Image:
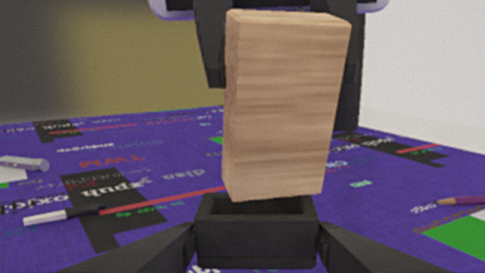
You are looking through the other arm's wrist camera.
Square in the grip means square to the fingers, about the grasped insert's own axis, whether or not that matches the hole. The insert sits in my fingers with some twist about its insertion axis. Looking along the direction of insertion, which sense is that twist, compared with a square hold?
Counterclockwise
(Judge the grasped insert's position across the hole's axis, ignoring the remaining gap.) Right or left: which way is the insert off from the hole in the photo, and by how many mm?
Right, 5.9 mm
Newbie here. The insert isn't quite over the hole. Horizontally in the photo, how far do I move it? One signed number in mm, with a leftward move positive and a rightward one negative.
+5.9 mm
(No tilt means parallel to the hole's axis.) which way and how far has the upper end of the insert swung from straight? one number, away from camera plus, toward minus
-11°
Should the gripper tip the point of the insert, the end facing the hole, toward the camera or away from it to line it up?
Toward the camera
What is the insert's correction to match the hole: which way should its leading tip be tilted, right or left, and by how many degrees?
Right, 4 degrees
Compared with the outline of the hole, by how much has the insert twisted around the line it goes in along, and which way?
Anticlockwise, 17°.
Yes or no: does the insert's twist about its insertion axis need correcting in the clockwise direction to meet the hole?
Yes
